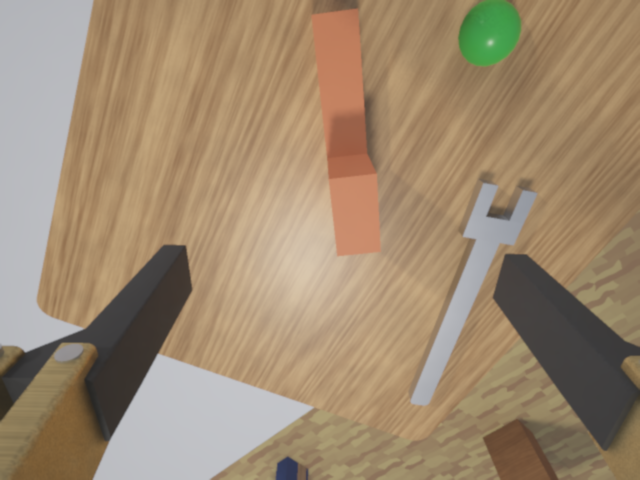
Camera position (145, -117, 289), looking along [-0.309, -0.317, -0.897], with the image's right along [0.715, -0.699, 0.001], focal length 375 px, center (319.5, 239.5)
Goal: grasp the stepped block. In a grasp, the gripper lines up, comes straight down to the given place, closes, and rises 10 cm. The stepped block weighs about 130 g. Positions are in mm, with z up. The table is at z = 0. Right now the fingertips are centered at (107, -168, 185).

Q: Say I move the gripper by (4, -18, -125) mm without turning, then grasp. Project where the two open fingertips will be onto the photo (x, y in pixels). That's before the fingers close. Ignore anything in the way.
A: (277, 180) and (433, 185)

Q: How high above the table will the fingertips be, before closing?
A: 60 mm

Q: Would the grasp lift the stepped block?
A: Yes

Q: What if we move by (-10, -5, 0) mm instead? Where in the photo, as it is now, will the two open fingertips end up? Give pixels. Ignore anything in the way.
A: (183, 296) and (480, 303)

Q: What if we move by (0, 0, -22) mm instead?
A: (207, 238) and (473, 246)

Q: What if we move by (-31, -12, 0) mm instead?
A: (165, 343) and (443, 349)

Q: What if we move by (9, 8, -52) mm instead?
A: (224, 182) and (454, 188)

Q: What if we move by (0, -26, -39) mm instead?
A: (266, 259) and (492, 265)

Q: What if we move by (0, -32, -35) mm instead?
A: (274, 273) and (503, 279)

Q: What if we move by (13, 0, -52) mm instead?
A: (244, 189) and (472, 196)

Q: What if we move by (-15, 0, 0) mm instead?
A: (162, 296) and (459, 303)
